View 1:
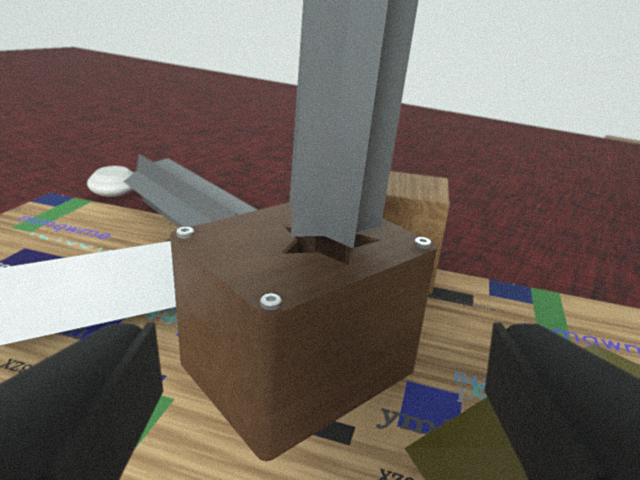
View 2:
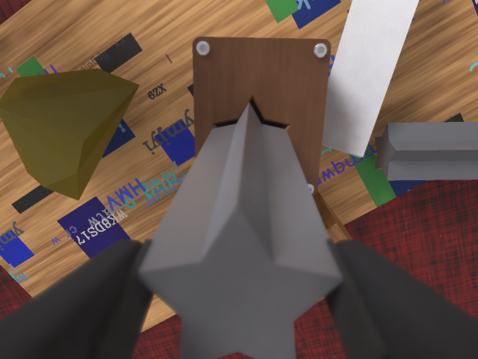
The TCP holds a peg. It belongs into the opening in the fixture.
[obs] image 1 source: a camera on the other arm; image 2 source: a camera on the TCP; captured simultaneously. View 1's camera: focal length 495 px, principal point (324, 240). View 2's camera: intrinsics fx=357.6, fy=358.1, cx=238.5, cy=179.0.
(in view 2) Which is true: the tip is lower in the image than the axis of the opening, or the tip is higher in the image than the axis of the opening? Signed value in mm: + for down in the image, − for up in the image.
0
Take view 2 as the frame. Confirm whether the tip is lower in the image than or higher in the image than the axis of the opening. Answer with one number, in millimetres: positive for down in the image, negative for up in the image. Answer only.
0
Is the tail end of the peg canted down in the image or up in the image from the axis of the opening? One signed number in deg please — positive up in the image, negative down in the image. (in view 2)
0
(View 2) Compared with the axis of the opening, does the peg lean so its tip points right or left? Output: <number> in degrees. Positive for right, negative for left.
2
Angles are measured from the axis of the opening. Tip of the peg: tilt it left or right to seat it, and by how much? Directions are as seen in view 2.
Left by 2°
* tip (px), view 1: (331, 223)
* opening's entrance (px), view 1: (326, 238)
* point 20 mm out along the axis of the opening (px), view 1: (330, 192)
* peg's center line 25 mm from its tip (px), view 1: (337, 164)
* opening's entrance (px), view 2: (251, 137)
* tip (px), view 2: (248, 140)
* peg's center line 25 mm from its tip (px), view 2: (247, 153)
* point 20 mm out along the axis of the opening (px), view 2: (252, 146)
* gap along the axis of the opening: 7 mm
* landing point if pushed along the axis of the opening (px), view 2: (248, 137)
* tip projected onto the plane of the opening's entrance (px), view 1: (329, 240)
